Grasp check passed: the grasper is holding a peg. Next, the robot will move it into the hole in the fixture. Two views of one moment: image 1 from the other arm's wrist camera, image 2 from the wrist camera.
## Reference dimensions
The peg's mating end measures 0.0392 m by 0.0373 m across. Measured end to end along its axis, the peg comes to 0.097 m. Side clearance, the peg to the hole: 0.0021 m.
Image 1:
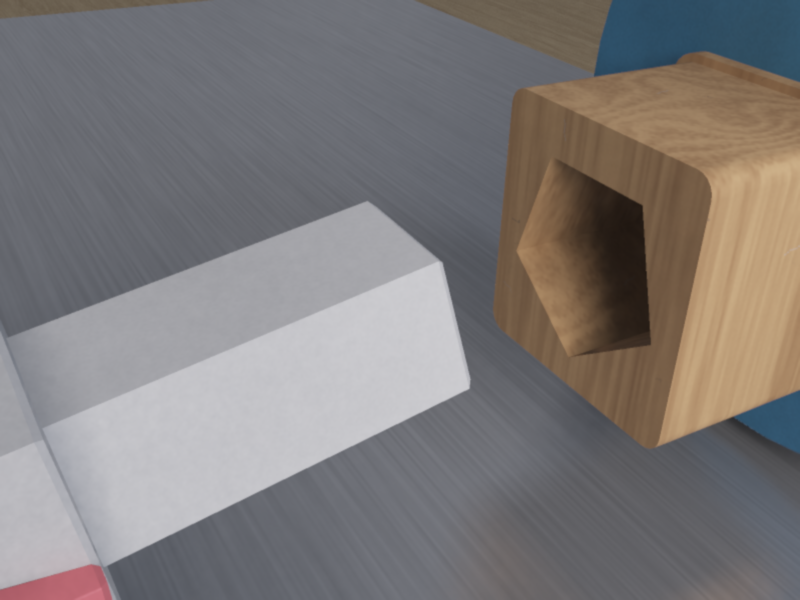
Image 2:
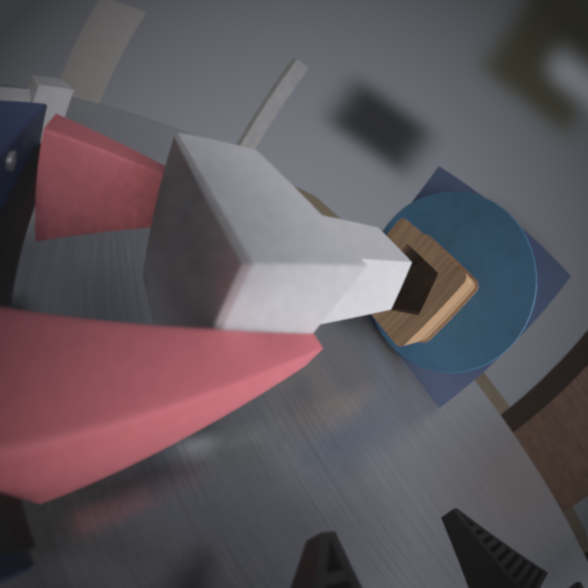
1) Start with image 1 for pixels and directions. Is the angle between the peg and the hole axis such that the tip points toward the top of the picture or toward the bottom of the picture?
Up
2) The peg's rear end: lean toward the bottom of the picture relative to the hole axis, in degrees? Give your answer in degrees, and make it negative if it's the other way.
+8
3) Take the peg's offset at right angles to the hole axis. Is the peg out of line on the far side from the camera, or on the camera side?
On the camera side, 0.8 mm.
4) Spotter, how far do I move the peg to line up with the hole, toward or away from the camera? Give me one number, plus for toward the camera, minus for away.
-0.8 mm
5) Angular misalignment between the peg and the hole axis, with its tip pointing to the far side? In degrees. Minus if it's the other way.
-4
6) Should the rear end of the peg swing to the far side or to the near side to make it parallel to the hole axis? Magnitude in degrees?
4° to the near side
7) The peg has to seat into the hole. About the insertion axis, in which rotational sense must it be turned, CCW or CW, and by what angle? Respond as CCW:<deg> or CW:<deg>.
CCW:3
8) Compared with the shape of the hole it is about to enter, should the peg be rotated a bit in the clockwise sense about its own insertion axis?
No
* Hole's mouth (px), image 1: (582, 263)
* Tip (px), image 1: (413, 302)
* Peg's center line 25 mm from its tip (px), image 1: (293, 354)
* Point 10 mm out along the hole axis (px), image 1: (543, 274)
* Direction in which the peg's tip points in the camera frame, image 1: [0.85, -0.37, 0.36]
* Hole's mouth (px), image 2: (402, 281)
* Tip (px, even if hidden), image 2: (375, 270)
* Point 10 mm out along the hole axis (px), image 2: (396, 279)
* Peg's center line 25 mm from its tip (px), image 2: (343, 270)
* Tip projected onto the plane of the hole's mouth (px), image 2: (404, 279)
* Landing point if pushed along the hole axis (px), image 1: (583, 257)
